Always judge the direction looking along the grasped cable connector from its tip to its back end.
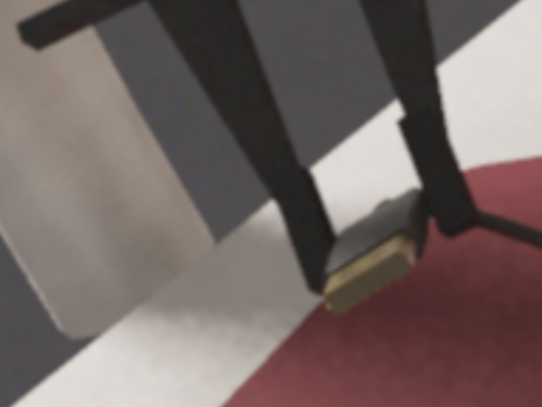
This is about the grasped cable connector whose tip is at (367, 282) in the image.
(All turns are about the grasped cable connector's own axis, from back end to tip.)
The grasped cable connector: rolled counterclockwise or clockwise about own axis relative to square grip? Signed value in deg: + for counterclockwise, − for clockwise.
7
